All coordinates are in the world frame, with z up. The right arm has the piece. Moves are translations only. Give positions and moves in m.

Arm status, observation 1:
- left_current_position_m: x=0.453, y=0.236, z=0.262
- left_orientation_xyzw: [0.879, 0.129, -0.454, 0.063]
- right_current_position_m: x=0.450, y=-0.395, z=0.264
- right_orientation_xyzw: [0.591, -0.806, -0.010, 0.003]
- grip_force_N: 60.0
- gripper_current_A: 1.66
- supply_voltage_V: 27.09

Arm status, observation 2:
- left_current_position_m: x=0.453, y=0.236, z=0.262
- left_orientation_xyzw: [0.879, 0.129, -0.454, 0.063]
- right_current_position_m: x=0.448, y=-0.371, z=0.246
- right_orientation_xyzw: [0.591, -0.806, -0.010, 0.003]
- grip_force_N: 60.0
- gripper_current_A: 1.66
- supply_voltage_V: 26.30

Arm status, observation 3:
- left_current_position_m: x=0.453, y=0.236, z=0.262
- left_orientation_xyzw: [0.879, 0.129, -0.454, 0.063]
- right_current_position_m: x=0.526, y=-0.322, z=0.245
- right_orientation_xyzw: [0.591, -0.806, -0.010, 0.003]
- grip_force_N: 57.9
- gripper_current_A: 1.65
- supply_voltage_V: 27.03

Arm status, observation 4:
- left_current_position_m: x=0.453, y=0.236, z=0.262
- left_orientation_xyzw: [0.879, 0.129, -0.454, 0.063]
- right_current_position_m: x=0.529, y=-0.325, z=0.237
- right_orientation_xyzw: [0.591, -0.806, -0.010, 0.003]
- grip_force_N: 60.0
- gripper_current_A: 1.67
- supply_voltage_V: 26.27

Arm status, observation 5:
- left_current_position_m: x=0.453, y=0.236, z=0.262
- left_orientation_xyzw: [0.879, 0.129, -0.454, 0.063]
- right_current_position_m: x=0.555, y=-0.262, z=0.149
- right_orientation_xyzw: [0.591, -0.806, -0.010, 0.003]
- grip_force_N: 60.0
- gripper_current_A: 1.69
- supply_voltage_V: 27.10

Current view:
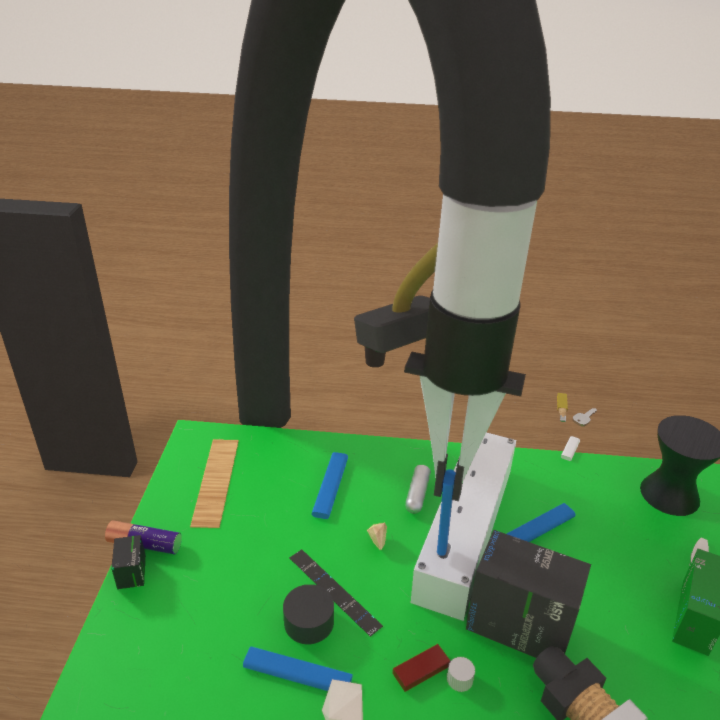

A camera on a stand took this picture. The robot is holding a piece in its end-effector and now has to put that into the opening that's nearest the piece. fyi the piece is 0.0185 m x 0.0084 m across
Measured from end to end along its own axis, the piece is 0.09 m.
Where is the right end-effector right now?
x=0.555, y=-0.262, z=0.149

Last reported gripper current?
1.69 A
